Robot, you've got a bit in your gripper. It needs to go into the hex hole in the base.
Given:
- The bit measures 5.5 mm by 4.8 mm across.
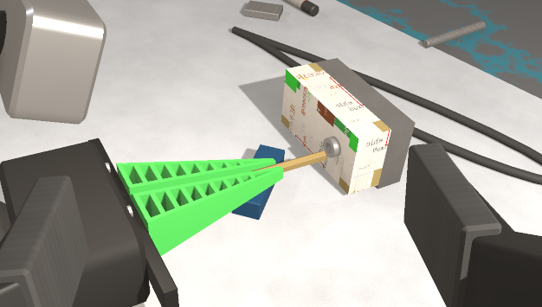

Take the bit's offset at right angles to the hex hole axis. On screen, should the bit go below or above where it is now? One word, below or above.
above
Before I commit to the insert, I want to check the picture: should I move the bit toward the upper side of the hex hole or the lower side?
Move it toward the upper side in the picture.
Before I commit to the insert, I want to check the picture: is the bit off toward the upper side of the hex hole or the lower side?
It's off toward the lower side in the picture.
